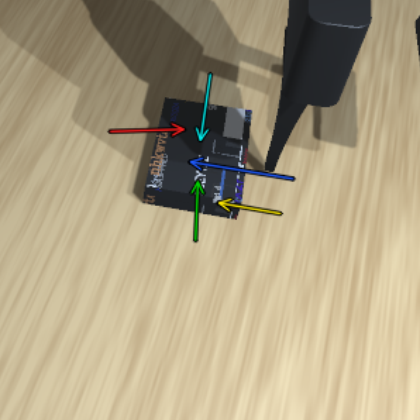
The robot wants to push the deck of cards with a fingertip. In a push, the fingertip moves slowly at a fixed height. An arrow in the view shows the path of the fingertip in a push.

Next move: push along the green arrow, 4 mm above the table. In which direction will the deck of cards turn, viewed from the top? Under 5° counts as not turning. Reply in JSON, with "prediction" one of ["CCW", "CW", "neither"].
{"prediction": "neither"}
